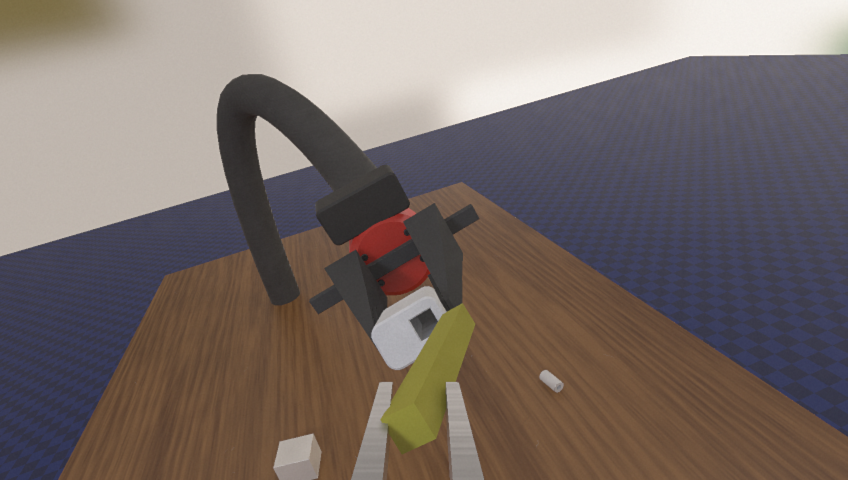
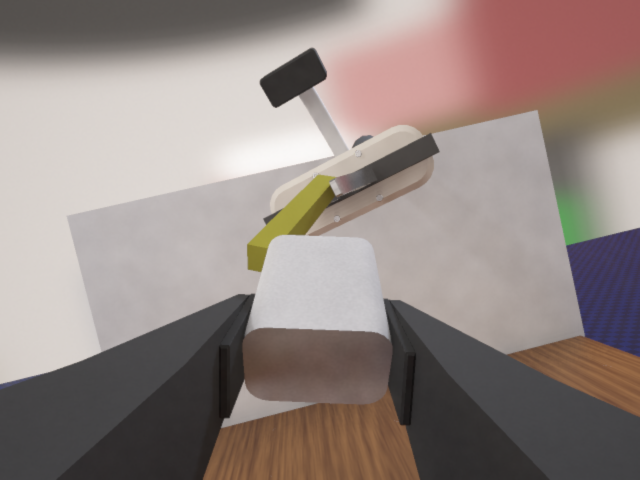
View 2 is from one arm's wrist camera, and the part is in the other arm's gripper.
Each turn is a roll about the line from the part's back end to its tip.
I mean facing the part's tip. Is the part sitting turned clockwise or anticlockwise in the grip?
Clockwise
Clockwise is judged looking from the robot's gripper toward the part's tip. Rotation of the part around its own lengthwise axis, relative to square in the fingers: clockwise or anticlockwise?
Anticlockwise
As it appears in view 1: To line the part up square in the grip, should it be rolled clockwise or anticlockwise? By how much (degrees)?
Clockwise, 32 degrees
